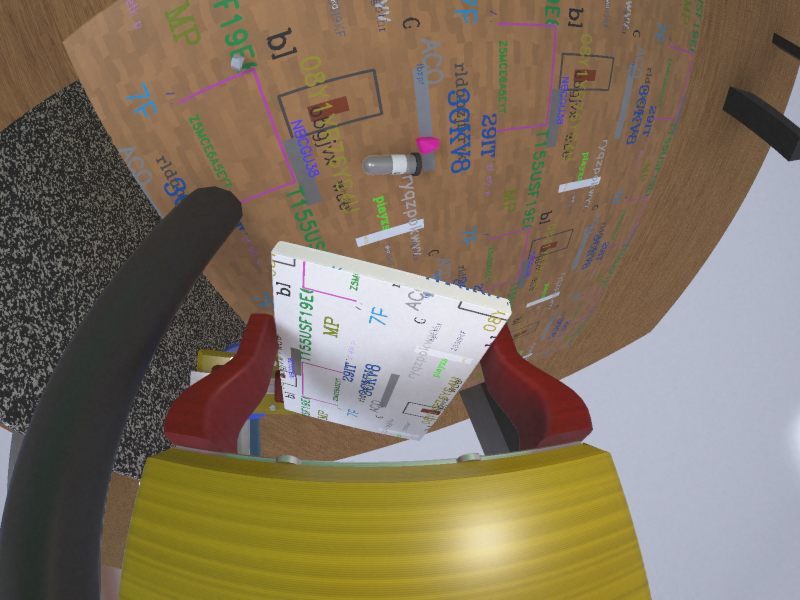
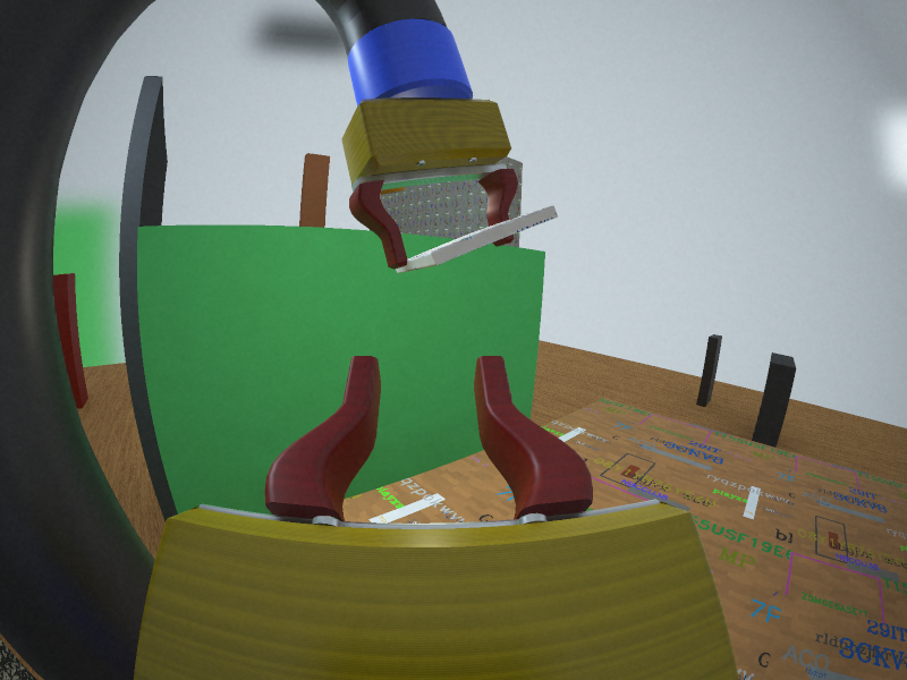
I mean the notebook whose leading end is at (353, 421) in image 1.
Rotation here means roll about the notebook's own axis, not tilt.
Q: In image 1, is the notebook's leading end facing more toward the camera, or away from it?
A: Away

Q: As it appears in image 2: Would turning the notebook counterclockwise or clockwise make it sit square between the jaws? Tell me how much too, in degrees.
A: 10 degrees clockwise

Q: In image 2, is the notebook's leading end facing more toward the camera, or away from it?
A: Toward

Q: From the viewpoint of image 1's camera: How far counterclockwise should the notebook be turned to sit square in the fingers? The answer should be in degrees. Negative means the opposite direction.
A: 10
